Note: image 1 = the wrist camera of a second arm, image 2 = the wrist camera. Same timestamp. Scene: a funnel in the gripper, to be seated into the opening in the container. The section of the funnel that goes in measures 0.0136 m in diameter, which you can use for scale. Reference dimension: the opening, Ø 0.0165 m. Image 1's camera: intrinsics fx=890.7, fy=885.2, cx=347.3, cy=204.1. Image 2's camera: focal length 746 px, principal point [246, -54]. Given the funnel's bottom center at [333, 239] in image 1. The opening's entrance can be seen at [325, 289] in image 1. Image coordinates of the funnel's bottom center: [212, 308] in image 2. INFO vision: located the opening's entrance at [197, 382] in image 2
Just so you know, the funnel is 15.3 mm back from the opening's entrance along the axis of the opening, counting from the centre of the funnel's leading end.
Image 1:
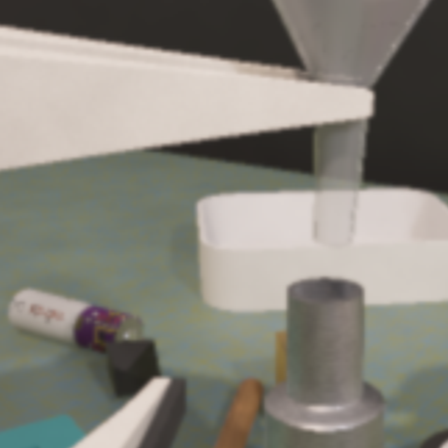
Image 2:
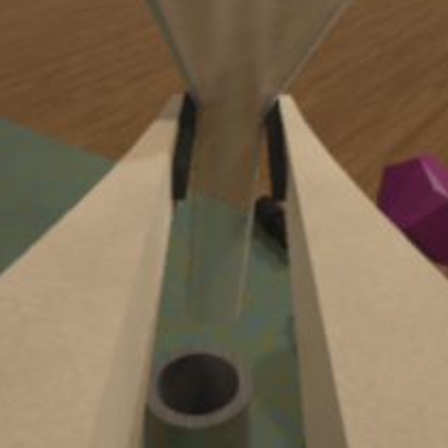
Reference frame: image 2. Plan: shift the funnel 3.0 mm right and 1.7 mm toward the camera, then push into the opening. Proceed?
Not yet. That move goes the wrong way. Tilt the funnel's upper end 6 degrees left and 2 degrees toward the camera, pivoting on its bottom. Move the funnel 3.0 mm left and 1.7 mm toward the camera. Then slide it straight in.
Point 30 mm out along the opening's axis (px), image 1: [326, 183]
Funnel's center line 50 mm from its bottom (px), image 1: [345, 54]
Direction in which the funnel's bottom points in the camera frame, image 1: [-0.06, 0.94, 0.33]
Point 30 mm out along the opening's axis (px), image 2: [196, 246]
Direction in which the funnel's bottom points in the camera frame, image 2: [-0.10, 0.99, 0.14]
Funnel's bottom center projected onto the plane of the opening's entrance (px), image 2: [212, 375]
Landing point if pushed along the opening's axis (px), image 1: [332, 293]
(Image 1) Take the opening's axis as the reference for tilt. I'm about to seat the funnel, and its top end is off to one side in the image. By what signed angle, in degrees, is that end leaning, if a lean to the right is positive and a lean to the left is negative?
3°
